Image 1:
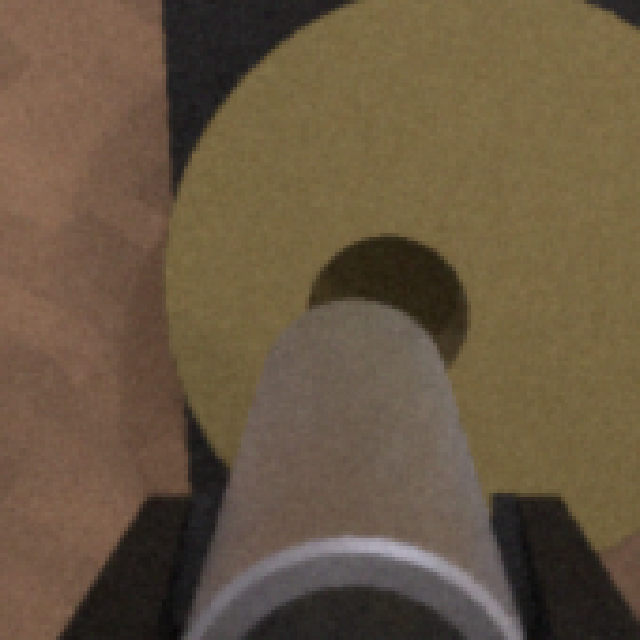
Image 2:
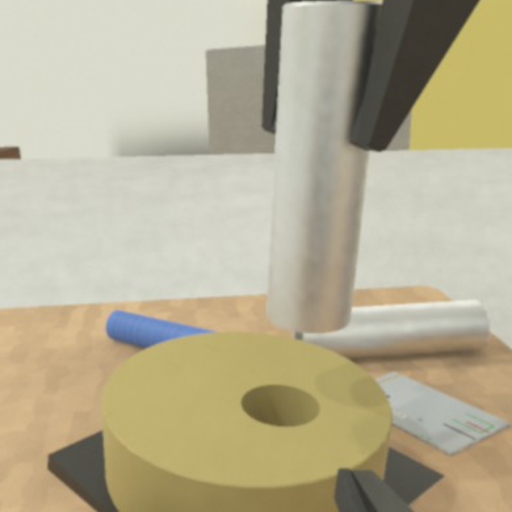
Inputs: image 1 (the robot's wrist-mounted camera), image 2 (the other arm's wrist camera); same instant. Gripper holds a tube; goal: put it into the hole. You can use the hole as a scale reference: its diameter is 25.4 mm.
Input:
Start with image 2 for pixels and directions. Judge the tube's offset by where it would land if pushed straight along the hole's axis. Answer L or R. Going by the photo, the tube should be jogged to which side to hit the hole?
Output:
L
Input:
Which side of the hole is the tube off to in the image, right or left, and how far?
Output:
Right, 6.4 mm
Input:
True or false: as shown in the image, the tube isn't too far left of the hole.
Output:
True
